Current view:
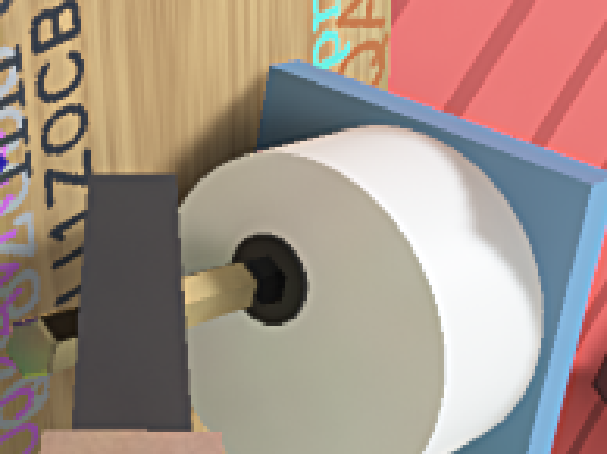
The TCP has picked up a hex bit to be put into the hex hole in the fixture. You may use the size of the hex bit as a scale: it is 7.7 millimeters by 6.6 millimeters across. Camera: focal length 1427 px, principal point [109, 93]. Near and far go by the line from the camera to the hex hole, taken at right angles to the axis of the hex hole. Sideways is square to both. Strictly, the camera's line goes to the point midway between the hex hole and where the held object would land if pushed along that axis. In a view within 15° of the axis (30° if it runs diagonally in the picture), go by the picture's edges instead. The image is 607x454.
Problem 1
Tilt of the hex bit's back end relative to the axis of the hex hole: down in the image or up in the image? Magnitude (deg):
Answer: up, 1°
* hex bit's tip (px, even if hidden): [235, 286]
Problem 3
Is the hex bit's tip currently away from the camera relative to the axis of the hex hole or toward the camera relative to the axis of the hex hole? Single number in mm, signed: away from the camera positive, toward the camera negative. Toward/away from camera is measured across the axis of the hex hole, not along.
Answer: 0
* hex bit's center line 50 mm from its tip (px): [49, 342]
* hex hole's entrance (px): [265, 280]
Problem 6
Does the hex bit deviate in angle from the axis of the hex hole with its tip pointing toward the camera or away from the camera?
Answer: away
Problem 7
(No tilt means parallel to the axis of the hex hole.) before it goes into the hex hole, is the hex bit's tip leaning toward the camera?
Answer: no
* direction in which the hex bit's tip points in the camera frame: [0.52, -0.02, 0.85]
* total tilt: 15°
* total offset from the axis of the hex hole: 1 mm
